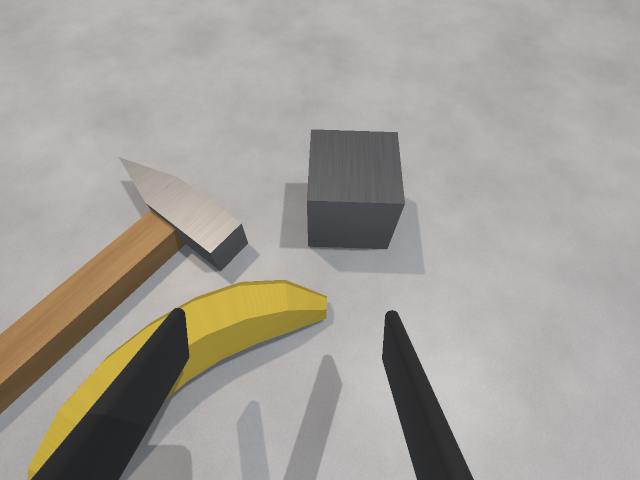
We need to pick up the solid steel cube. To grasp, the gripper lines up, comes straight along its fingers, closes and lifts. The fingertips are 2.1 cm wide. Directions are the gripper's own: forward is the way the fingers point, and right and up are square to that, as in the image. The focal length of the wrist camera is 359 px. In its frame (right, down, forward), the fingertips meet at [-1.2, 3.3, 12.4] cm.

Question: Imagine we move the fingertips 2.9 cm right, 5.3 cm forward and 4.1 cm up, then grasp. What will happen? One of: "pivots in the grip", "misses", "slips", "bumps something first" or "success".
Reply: success

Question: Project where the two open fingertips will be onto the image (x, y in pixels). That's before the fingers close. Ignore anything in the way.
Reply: [285, 191] and [431, 194]

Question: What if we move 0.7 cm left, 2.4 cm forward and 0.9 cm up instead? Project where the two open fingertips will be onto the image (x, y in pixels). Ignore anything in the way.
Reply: [190, 281] and [357, 283]

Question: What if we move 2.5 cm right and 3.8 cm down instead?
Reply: [265, 425] and [443, 426]
